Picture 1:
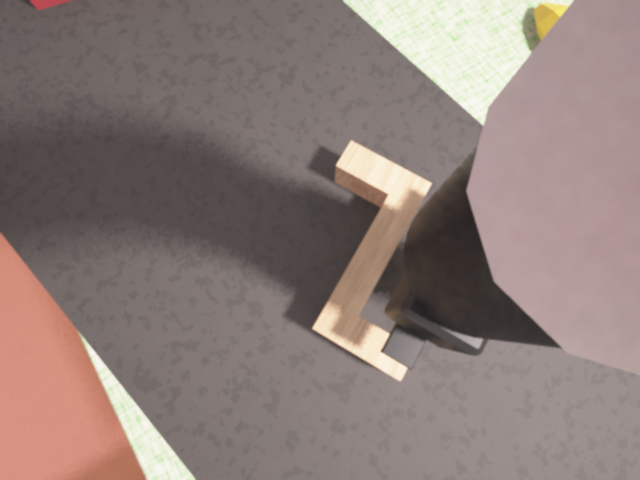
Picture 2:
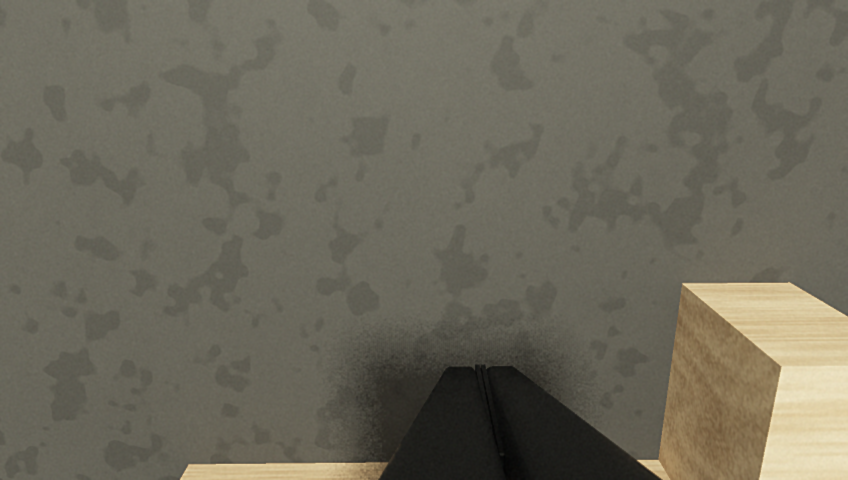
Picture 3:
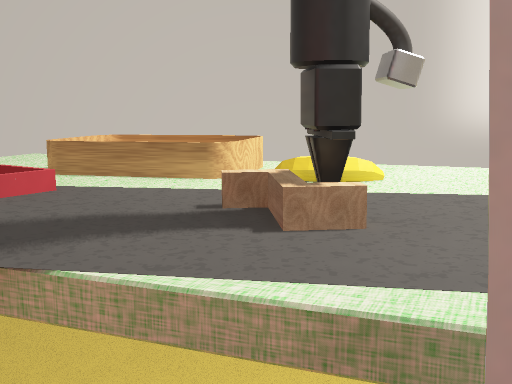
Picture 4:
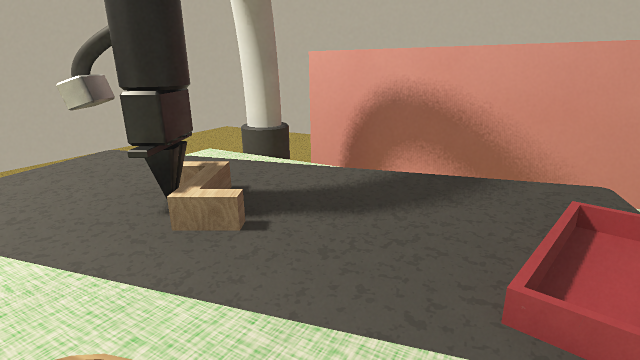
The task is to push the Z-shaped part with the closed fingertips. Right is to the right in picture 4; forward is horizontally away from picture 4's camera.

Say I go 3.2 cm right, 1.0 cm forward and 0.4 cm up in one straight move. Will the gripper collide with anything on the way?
Yes
